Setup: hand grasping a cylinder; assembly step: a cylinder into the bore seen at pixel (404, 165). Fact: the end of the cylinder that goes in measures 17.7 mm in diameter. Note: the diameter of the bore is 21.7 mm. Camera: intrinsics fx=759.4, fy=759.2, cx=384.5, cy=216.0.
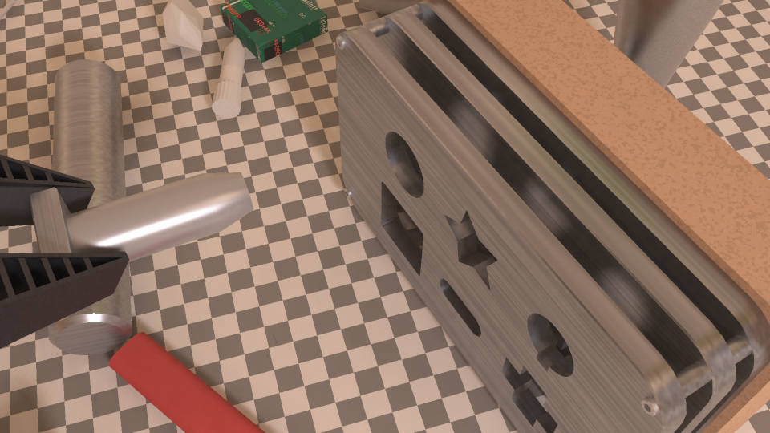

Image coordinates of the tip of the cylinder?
(246, 191)

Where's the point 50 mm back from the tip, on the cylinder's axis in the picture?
(73, 246)

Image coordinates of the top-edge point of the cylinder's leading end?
(240, 172)

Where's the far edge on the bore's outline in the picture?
(392, 169)

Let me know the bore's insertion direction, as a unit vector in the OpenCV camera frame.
[0.85, -0.42, 0.31]

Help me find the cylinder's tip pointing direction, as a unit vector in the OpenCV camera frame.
[0.92, -0.32, 0.23]

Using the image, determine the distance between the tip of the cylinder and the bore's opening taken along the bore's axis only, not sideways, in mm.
44.2 mm

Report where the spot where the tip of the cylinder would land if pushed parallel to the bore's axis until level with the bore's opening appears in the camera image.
(376, 133)

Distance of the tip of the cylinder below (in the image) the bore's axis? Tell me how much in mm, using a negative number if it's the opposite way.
-12.2

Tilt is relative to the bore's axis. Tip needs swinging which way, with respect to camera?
Away from the camera.

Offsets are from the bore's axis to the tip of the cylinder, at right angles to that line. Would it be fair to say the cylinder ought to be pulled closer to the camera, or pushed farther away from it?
pulled

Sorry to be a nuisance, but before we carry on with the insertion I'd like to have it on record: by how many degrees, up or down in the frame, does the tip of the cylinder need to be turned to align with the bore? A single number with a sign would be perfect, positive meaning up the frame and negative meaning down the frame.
+6°

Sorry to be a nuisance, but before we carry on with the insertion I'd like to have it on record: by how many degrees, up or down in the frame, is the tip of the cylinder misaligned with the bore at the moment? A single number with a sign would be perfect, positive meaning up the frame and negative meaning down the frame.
-6°

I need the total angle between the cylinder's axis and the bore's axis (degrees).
8 deg
